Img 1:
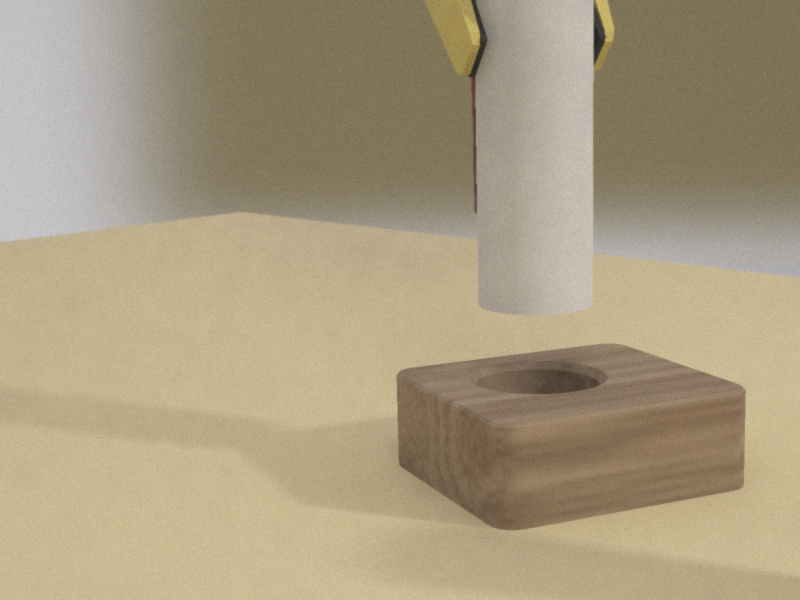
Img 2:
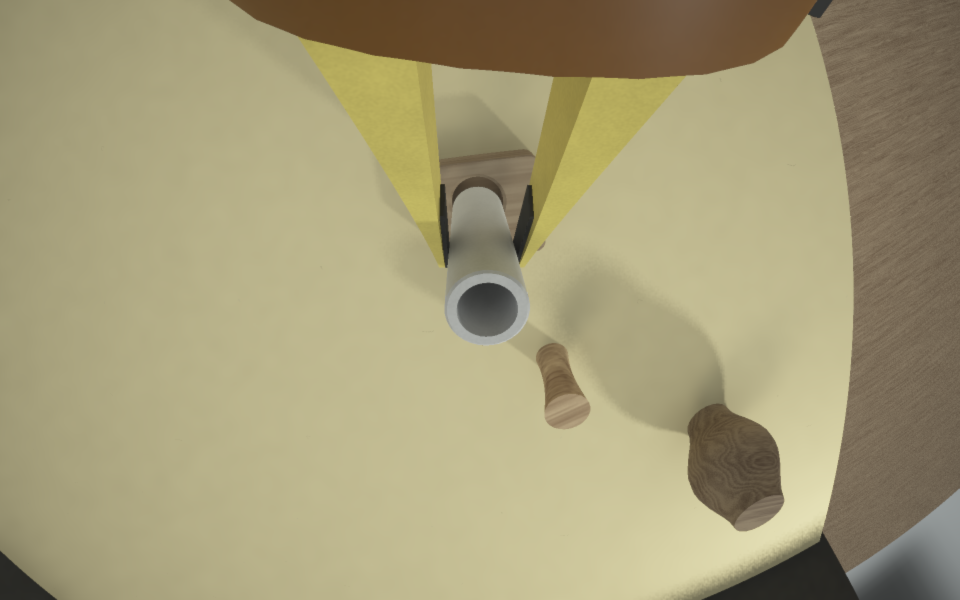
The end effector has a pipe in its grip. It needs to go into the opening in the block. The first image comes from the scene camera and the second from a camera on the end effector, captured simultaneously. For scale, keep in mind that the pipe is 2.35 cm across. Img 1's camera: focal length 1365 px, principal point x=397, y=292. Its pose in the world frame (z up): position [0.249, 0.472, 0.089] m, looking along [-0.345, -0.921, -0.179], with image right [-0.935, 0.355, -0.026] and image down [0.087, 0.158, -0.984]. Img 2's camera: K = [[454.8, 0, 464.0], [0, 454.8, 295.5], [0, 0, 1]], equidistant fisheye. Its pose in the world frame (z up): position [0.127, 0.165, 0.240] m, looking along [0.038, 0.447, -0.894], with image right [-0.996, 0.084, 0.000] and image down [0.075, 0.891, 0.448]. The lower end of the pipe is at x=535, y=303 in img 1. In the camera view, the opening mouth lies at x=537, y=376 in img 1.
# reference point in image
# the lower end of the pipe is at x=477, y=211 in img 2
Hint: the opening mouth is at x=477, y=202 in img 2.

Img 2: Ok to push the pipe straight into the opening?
Yes. It's lined up and straight, so guide it straight in.
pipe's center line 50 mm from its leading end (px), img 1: x=533, y=57
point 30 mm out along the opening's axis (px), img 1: x=536, y=233
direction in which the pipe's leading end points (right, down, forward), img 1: [0.02, 0.98, 0.18]
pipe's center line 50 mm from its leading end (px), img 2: x=481, y=249
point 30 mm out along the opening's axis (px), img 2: x=479, y=220
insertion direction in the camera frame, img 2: [0.00, -0.45, 0.89]
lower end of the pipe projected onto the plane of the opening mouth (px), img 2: x=476, y=202
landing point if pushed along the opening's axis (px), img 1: x=535, y=376
